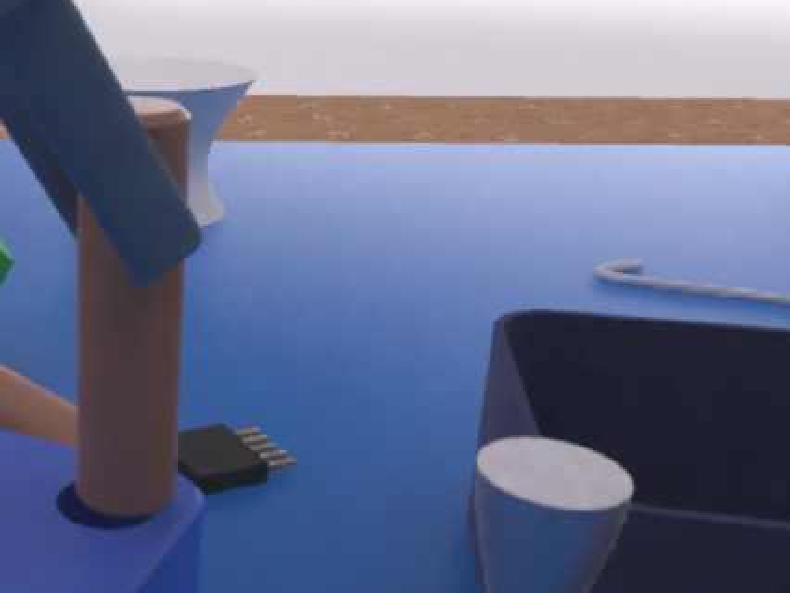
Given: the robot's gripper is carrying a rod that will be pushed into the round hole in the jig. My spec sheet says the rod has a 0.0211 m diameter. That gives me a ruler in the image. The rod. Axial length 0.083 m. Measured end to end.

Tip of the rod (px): (125, 497)
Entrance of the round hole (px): (107, 501)
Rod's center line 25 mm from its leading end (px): (128, 389)
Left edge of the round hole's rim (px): (55, 500)
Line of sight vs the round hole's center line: 59°
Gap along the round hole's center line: 0 mm
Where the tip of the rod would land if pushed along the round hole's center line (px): (125, 497)
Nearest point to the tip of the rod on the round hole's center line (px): (107, 500)
